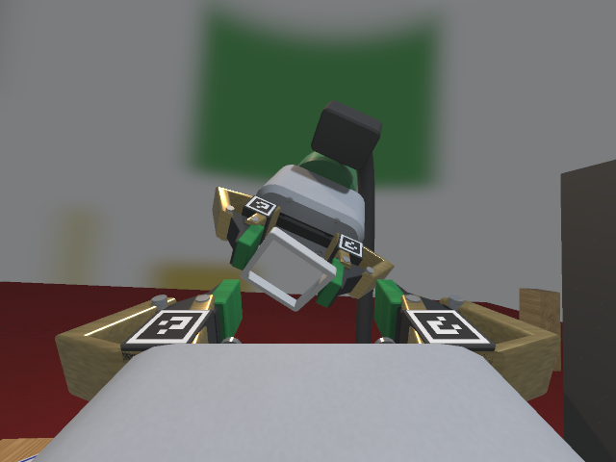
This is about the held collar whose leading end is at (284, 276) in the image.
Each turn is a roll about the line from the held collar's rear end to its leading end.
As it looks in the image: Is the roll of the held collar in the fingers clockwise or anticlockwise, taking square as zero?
clockwise
